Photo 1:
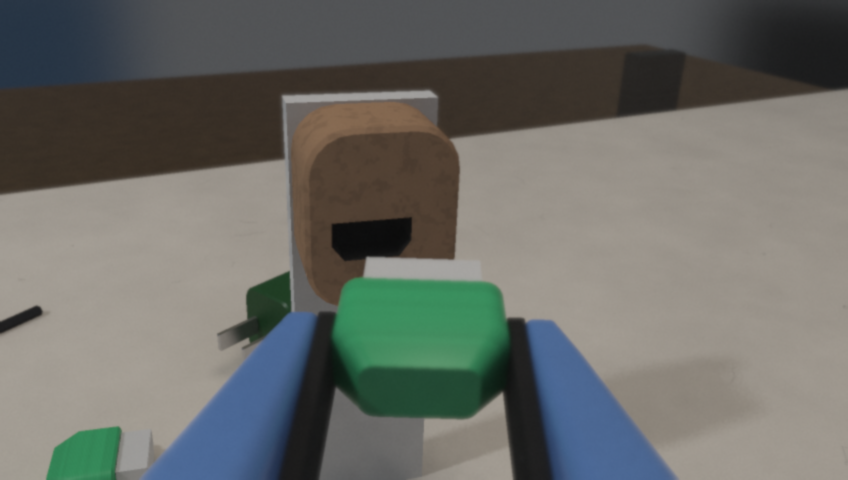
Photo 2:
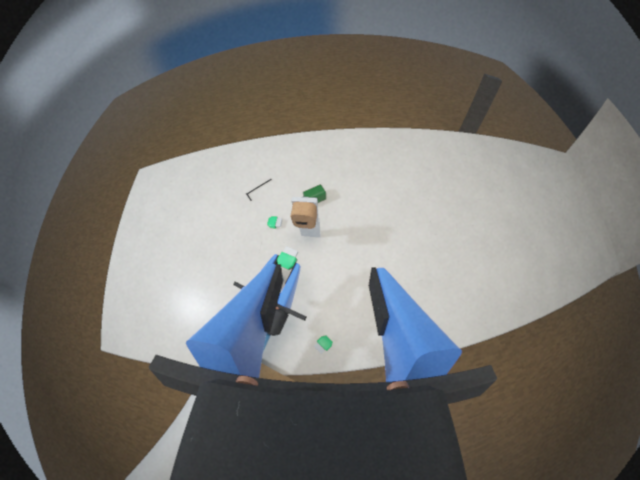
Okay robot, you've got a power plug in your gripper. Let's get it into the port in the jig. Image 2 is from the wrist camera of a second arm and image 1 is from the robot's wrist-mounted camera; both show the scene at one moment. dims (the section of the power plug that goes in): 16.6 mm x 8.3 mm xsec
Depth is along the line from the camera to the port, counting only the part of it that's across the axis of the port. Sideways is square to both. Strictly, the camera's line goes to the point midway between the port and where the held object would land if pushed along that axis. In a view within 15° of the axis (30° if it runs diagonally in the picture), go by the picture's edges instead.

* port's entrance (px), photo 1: [372, 239]
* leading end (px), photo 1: [422, 282]
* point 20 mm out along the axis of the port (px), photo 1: [396, 283]
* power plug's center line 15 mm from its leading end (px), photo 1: [420, 341]
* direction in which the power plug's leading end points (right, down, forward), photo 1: [0.02, -0.48, 0.88]
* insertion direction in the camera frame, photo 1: [-0.28, -0.41, 0.87]
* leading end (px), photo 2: [292, 249]
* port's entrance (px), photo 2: [301, 223]
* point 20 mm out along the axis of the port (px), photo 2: [299, 236]
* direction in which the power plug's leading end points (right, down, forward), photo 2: [0.40, -0.87, 0.29]
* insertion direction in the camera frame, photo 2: [0.11, -0.91, 0.40]
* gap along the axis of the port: 0.045 m
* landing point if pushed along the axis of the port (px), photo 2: [298, 218]
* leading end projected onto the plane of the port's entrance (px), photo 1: [359, 180]
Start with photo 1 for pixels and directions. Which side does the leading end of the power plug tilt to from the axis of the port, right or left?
right
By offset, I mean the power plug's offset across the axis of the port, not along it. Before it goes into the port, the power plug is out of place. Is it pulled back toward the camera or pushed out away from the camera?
Pulled back
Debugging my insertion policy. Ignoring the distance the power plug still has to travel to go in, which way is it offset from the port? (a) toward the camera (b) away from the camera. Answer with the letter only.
a
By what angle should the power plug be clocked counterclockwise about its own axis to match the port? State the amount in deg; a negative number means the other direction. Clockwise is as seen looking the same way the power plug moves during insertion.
-1.0
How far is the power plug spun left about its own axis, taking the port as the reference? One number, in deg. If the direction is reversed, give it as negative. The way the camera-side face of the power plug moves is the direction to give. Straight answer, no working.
1.0
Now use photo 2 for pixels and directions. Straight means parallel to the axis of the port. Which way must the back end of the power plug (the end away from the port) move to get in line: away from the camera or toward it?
Toward it
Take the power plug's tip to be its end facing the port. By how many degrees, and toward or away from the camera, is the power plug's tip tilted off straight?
7.8 degrees, toward the camera.
